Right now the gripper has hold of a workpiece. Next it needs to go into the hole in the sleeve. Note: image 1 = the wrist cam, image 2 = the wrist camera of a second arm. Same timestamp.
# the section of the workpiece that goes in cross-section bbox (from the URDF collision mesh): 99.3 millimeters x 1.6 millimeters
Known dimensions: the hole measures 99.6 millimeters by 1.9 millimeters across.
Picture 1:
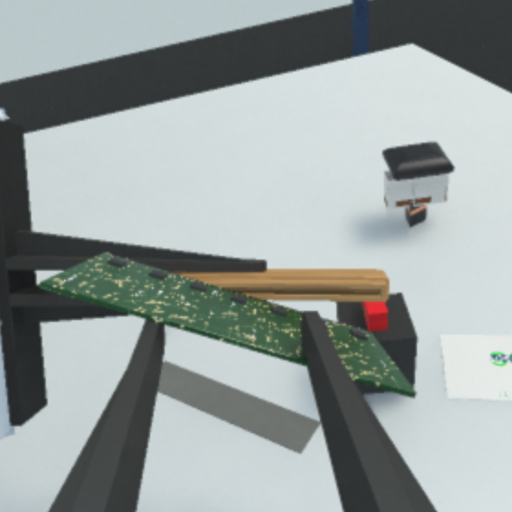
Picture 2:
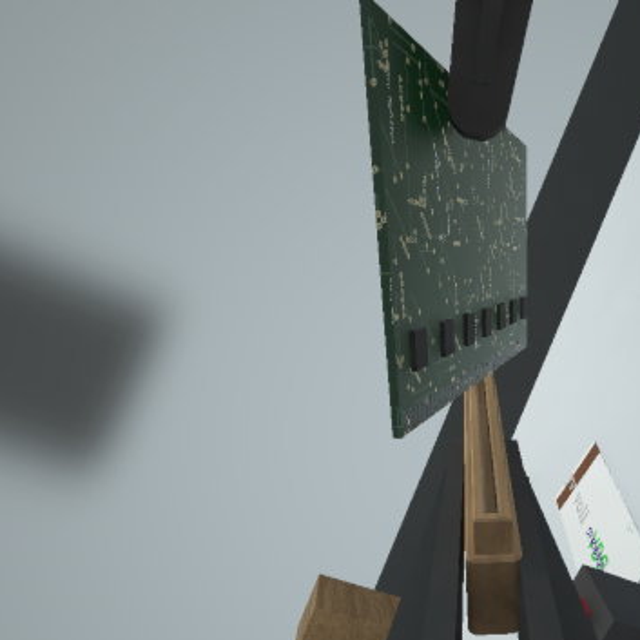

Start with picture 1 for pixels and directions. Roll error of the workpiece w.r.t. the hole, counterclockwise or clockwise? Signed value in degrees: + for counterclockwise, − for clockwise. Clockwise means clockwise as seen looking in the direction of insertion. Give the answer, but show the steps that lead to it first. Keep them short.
Across its leading end, its midline runs from [111, 256] to [363, 331]
Matched to the hole, that would run from [108, 296] to [370, 292]
So it's rolled about 18° clockwise
Answer: -18
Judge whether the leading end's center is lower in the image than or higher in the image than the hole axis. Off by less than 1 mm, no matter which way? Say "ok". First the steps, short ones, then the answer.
Leading end at [238, 294], hole at [241, 291]
Gap along the axis ≈ 6.3 mm
Pushed straight in, it lands at [241, 291]
Its miss has a component of 0.0 px up in the image
Scale that way ≈ 2.66 px/mm
Offset = 0.0 / 2.66 = 0.0 mm
Answer: ok
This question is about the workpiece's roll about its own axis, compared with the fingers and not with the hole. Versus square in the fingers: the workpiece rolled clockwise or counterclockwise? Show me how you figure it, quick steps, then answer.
Across its leading end, its midline runs from [111, 256] to [363, 331]
Square in the fingers, that would run from [108, 296] to [370, 293]
So it's rolled about 18° clockwise
Answer: Clockwise
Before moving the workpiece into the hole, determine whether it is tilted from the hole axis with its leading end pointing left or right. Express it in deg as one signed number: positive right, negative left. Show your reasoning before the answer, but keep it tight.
Leading end at [238, 294]
50 mm back along its center line: [231, 331]
If it were straight, that would be at [207, 331]
The difference has a component of 23.8 px right
At about 3.63 px/mm, that's 23.8 / 3.63 = 6.6 mm
Its tail end leans asin(6.6 / 50) = 8° that way, so its leading end points left
Answer: -8
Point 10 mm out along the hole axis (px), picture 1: [236, 296]
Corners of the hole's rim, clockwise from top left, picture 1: [118, 287], [373, 290], [373, 295], [119, 292]
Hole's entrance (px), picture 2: [482, 401]
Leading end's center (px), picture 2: [482, 377]
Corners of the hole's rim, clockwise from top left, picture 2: [475, 348], [481, 348], [497, 503], [486, 504]
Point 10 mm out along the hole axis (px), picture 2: [482, 362]
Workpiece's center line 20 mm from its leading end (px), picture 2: [480, 293]
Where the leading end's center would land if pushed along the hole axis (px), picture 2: [482, 401]
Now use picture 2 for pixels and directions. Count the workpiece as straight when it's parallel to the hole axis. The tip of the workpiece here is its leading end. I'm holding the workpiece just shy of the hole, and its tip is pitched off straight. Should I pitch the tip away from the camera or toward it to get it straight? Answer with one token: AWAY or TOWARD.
AWAY
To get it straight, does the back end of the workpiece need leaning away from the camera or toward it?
Toward the camera
